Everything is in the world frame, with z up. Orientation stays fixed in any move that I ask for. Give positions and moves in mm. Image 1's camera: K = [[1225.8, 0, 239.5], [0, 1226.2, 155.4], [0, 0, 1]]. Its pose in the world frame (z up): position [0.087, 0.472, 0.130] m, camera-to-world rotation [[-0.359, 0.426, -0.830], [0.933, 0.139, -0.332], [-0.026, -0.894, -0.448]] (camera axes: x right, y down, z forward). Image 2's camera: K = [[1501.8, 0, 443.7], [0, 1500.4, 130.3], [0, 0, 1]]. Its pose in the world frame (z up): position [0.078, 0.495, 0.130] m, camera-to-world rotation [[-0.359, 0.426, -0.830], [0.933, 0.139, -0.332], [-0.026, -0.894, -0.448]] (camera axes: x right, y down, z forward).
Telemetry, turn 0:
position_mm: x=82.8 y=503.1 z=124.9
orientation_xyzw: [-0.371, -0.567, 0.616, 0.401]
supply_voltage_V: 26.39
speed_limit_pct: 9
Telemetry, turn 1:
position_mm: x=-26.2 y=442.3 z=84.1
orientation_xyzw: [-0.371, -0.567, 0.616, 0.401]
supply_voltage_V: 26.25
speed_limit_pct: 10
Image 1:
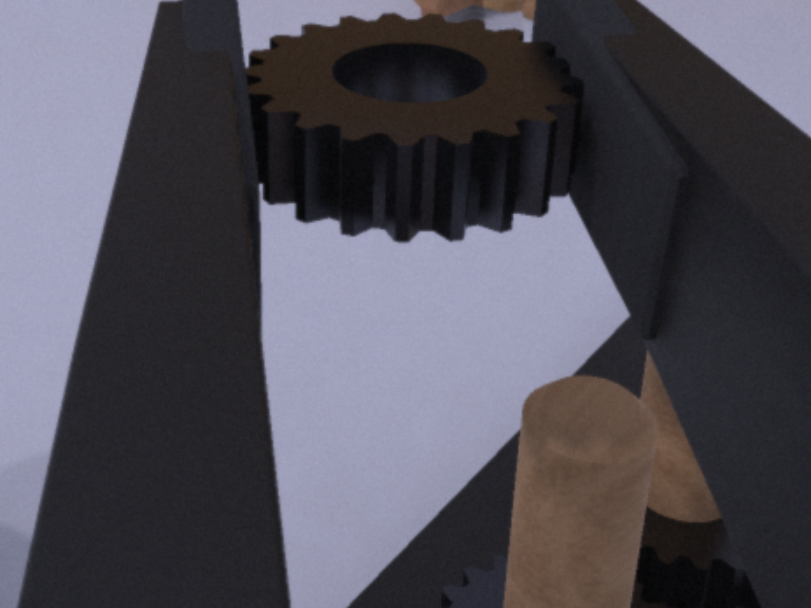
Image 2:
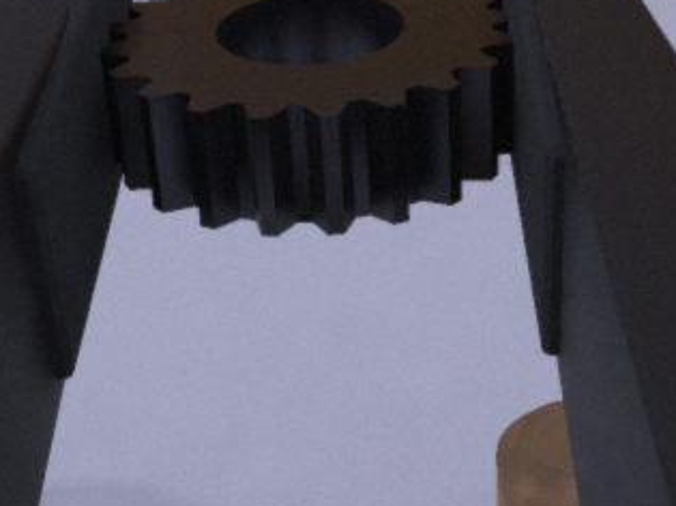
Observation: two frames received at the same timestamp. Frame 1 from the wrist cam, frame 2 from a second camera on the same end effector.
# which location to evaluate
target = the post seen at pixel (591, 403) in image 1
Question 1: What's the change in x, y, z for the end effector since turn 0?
x=-109.0 y=-60.8 z=-40.8

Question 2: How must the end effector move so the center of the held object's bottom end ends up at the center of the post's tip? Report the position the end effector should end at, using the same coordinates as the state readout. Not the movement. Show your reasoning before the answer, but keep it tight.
Now at x=-26.2 y=442.3 z=84.1
Move by x=-6.8 y=19.1 z=-28.9
x: -26.2 - 6.8 = -33.0
y: 442.3 + 19.1 = 461.4
z: 84.1 - 28.9 = 55.2
Answer: x=-33.0 y=461.4 z=55.2

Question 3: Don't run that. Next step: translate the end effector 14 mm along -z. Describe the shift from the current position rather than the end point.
x=0.0 y=0.0 z=-14.0
